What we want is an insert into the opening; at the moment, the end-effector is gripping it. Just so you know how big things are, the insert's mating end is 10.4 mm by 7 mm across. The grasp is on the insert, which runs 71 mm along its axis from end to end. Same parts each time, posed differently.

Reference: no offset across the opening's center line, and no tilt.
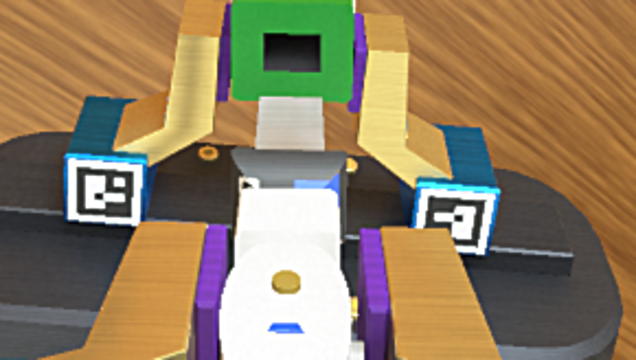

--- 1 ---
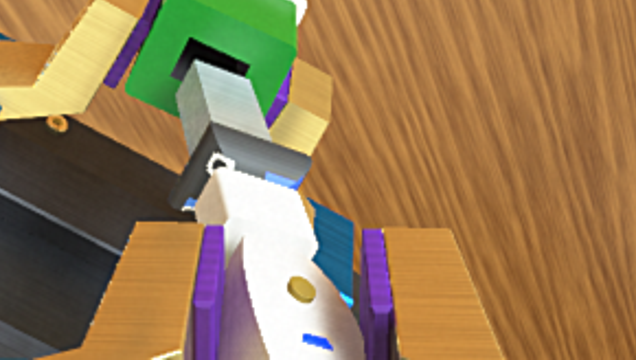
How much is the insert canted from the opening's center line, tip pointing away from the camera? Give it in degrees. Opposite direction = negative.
-4
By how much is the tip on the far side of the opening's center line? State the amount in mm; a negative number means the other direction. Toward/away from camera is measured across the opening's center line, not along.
1
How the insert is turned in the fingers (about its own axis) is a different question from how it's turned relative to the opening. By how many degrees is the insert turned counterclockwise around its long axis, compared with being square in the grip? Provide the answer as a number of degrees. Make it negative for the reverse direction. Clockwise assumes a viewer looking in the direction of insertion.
-28
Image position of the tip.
[212, 85]
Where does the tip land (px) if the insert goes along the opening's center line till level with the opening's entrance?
[213, 79]
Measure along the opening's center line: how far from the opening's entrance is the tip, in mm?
3 mm

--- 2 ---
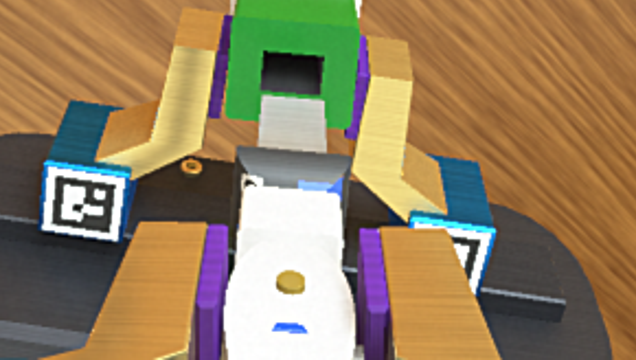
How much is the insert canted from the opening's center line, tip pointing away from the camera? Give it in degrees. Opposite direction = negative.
0
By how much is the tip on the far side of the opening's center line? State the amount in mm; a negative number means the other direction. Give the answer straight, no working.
0
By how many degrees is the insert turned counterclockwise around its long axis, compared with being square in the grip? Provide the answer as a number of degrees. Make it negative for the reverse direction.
-4
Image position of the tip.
[291, 116]
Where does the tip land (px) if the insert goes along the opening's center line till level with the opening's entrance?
[292, 73]
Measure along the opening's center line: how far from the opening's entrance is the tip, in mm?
17 mm

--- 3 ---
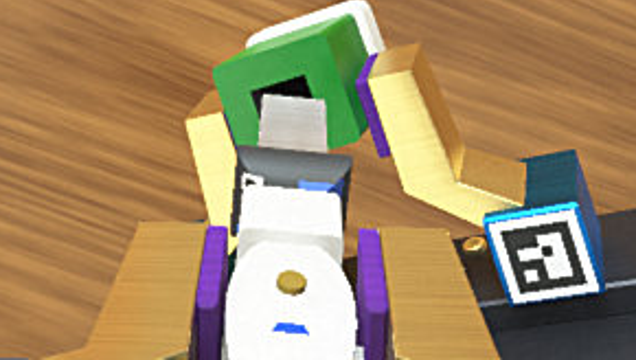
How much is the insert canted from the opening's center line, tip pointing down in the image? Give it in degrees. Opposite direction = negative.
-10
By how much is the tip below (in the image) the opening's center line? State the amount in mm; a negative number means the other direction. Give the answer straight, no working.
-2
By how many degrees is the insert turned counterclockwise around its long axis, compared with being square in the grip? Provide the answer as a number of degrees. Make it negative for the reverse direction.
-5
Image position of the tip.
[291, 115]
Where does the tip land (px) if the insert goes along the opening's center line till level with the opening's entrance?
[314, 95]
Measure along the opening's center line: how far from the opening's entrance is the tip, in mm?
14 mm

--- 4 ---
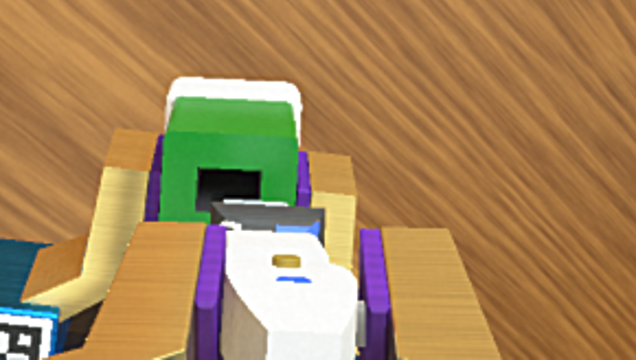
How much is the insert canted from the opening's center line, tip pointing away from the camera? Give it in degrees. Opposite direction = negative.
13
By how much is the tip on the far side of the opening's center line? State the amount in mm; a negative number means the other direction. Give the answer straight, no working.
2
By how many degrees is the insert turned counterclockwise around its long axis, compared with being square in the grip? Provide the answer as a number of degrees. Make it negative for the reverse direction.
-3
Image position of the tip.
[253, 222]
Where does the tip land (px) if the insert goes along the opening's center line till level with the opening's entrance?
[253, 201]
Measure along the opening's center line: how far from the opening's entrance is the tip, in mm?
9 mm
